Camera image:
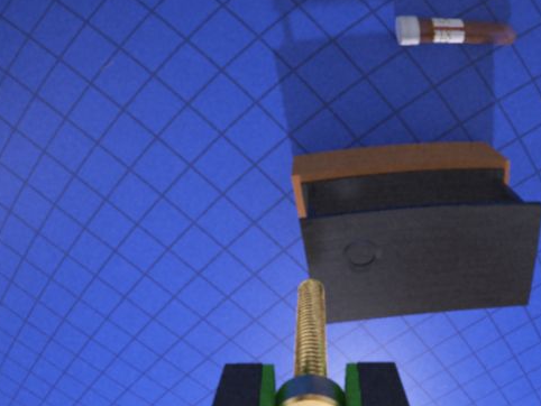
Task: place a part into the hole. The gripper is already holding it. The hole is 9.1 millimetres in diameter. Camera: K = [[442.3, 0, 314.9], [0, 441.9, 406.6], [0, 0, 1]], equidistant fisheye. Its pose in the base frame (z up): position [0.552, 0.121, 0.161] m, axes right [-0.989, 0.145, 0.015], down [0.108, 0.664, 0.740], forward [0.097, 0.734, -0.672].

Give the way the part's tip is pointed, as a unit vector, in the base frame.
[0.00, 0.07, -1.00]
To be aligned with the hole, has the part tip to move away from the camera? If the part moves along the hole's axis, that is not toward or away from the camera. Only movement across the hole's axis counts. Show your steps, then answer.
Tip at (311, 289), hole at (362, 256)
Gap along the axis ≈ 10.6 mm
Pushed straight in, it lands at (310, 272)
Its miss has a component of 10.4 px away from the camera
Scale that way ≈ 2.7 px/mm
Offset = 10.4 / 2.7 = 3.9 mm
Answer: No
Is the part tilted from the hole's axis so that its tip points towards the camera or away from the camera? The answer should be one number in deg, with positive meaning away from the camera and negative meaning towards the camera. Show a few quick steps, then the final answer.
Tip at (311, 289)
30 mm back along its center line: (310, 347)
If it were straight, that would be at (312, 354)
The difference has a component of 6.5 px towards the camera
At about 3.07 px/mm, that's 6.5 / 3.07 = 2.1 mm
Its back end leans asin(2.1 / 30) = 4° that way, so its tip points away from the camera
Answer: 4
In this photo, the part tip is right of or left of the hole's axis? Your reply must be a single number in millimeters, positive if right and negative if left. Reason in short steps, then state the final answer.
Tip at (311, 289), hole at (362, 256)
Gap along the axis ≈ 10.6 mm
Pushed straight in, it lands at (310, 272)
Its miss has a component of 52.7 px left
Scale that way ≈ 3.15 px/mm
Offset = 52.7 / 3.15 = 16.7 mm
Answer: -16.7
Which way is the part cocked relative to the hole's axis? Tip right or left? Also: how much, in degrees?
0°
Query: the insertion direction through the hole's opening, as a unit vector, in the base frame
[0.00, 0.00, -1.00]
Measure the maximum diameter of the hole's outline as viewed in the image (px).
29 px
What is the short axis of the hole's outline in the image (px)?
25 px
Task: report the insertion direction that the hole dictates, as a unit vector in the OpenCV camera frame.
[-0.02, -0.74, 0.67]
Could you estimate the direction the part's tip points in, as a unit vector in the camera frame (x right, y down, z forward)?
[0.00, -0.69, 0.72]
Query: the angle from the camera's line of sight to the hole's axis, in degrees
29°
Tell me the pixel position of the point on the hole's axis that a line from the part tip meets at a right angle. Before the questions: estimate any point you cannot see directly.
(365, 273)
